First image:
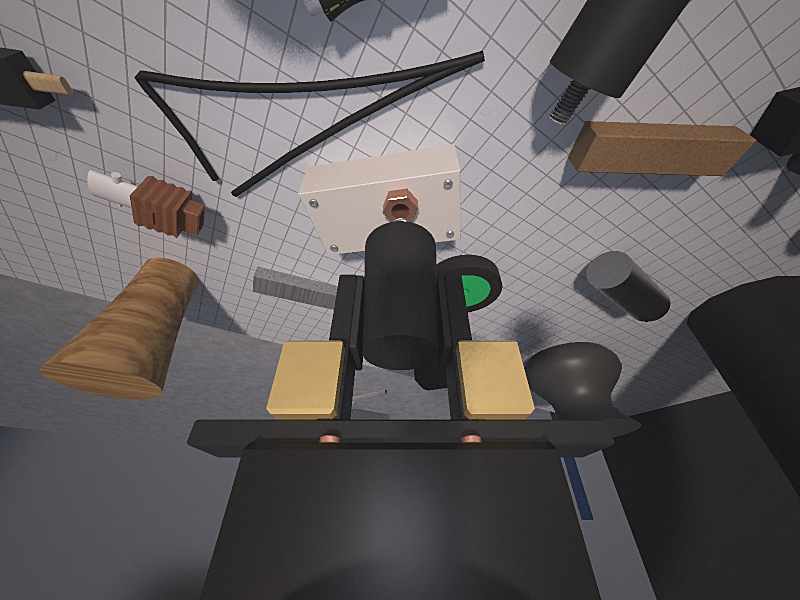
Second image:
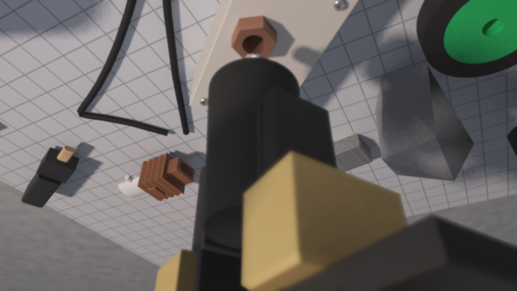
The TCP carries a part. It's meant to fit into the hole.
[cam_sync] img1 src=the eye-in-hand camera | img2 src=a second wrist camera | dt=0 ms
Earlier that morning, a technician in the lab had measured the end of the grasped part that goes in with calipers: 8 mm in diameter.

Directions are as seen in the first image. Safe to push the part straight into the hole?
Yes. It's lined up and straight, so guide it straight in.
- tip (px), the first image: (400, 224)
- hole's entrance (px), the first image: (400, 211)
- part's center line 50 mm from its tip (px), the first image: (400, 320)
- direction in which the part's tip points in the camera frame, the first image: [0.00, -0.78, 0.62]
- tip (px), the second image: (254, 62)
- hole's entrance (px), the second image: (254, 45)
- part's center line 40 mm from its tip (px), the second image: (253, 155)
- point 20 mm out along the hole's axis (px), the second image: (253, 83)
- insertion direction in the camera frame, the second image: [0.00, -0.78, 0.62]
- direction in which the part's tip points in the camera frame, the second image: [0.00, -0.78, 0.62]
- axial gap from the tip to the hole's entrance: 9.2 mm
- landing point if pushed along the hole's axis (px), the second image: (254, 45)
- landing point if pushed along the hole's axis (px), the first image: (400, 211)
